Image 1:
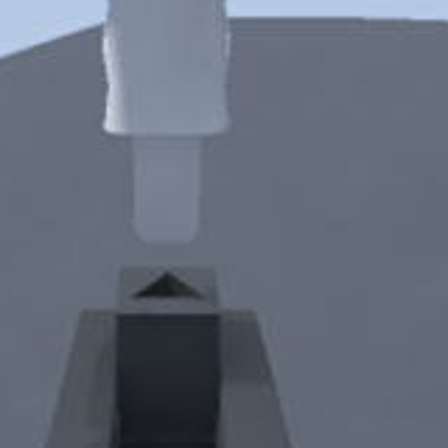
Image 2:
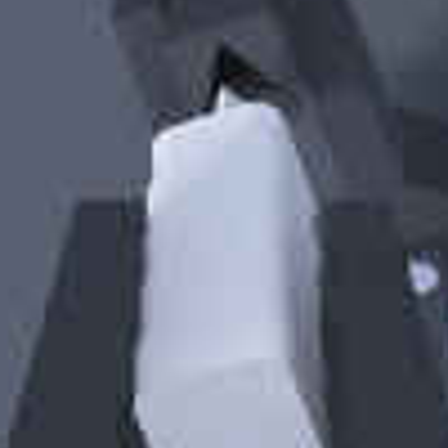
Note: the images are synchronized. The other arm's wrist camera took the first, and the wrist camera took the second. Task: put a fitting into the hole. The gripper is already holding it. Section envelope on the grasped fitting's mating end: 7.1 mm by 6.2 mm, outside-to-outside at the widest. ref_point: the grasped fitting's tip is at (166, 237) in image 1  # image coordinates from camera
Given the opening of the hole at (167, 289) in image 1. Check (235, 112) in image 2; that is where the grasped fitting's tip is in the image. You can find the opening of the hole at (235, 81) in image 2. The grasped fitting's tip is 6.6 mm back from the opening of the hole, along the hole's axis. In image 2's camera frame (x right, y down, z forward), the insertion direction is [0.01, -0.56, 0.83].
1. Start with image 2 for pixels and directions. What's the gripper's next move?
It's lined up and straight, so push it straight in.
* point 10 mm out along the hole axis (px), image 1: (167, 207)
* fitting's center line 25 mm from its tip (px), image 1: (166, 17)
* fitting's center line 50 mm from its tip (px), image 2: (232, 416)
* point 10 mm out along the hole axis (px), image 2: (235, 125)
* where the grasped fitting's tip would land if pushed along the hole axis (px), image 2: (235, 84)
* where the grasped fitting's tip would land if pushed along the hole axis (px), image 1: (166, 290)
